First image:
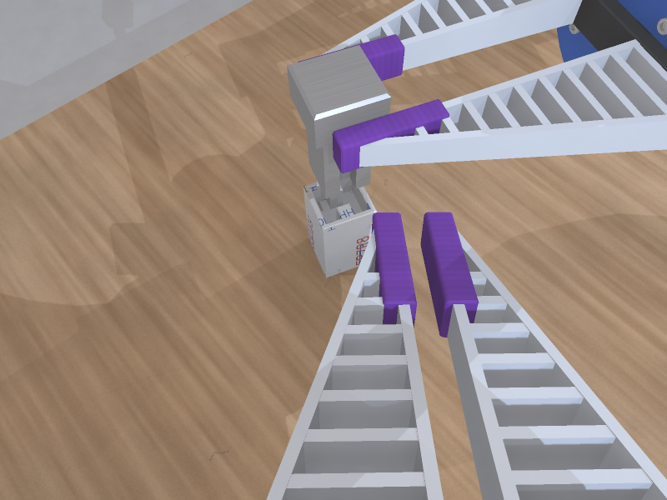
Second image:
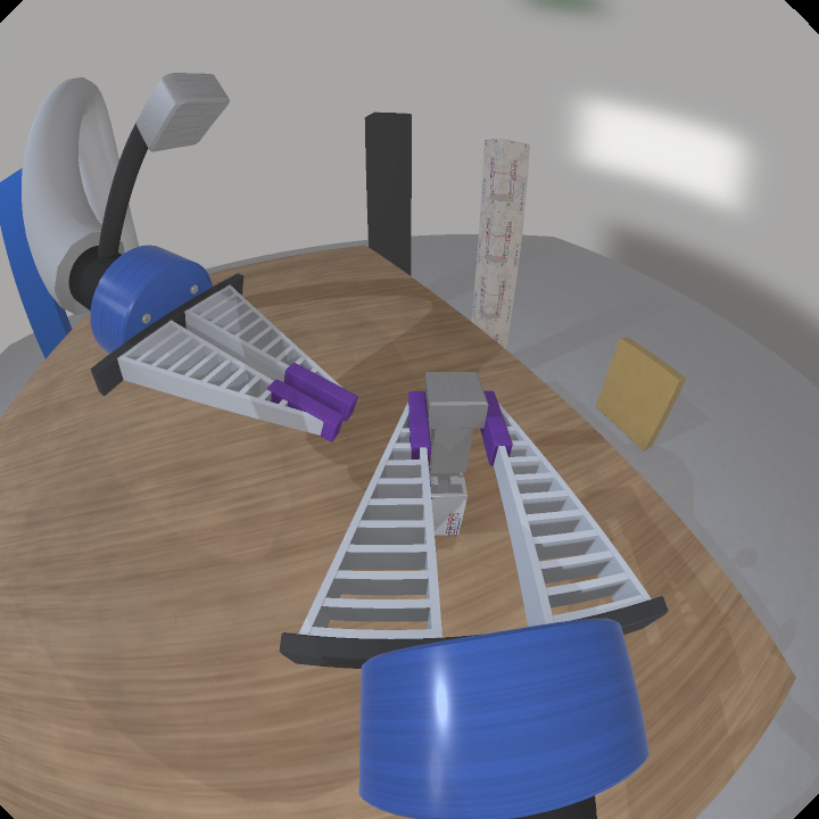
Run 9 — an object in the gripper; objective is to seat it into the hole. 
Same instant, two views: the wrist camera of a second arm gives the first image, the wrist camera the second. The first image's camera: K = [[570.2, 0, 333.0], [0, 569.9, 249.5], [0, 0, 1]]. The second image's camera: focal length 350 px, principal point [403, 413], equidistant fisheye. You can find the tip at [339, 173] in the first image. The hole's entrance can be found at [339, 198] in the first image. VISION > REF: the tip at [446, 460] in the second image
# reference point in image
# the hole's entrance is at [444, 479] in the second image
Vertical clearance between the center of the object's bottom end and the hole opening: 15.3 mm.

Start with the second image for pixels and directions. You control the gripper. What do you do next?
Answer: It's lined up and straight, so slide it straight in.
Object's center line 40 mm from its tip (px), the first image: [338, 92]
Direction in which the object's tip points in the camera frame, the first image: [0.02, 0.50, 0.87]
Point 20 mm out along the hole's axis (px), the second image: [448, 453]
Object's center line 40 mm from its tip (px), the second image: [454, 396]
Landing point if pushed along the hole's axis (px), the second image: [444, 479]
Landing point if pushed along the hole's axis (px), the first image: [339, 198]
